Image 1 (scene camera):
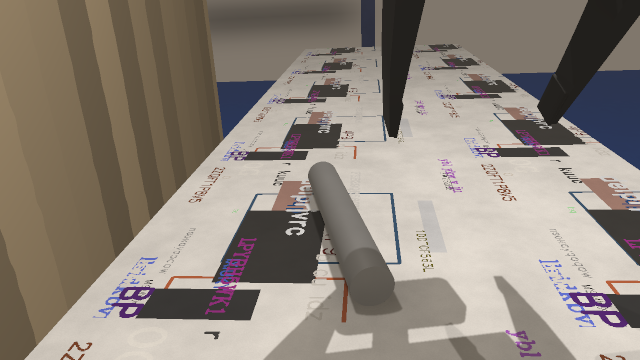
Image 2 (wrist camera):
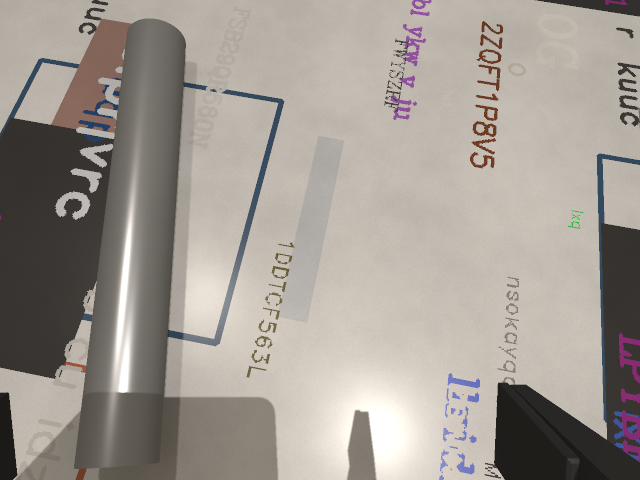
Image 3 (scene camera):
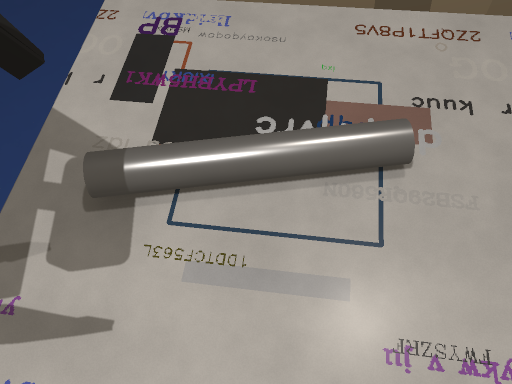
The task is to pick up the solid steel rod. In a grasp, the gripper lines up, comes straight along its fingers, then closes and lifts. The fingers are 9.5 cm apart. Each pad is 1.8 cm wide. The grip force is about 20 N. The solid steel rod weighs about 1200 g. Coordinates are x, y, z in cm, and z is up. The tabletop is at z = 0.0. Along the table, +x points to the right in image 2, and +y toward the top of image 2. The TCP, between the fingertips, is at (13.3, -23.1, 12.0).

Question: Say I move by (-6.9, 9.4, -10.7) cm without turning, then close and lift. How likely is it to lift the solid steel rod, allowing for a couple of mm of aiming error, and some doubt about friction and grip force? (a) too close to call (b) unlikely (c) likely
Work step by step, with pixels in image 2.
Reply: Open fingertips: (40, 218) and (244, 216)
Their height above the table: 1.3 cm
Way in: clear.
The fingers overlap it by 2.5 cm from their tips.
Width at the pads: 3.0 cm
Once gripped, the pads press on it head-on.
Weight: about 1200 g
Center of mass: (140, 216)
The pads can hold that.
Answer: c

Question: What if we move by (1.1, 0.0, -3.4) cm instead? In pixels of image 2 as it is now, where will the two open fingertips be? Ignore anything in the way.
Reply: (131, 434) and (491, 426)

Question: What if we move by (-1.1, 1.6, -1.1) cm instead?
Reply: (6, 360) and (420, 352)

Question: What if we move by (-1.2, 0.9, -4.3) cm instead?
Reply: (65, 398) and (398, 392)

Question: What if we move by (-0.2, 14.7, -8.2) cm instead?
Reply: (183, 93) and (387, 92)

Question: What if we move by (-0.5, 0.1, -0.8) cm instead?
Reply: (10, 429) and (458, 419)

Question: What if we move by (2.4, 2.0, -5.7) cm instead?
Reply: (204, 368) and (498, 363)
